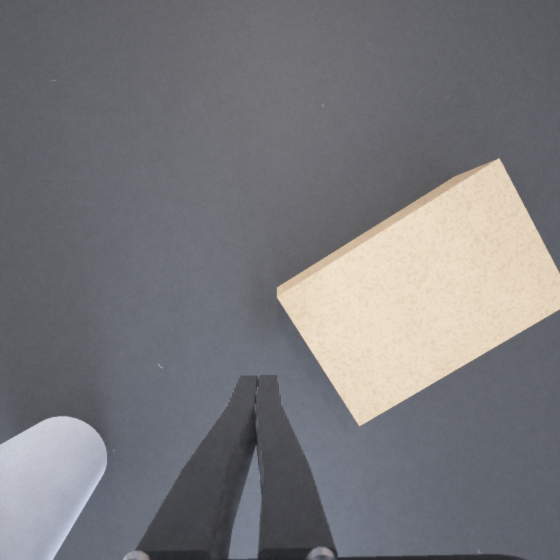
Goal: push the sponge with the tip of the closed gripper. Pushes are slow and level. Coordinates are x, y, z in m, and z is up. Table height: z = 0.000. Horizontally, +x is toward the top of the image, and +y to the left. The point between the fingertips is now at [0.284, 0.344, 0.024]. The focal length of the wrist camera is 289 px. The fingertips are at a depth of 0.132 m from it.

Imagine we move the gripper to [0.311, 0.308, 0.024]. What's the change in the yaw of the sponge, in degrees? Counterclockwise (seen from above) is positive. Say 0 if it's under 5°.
0
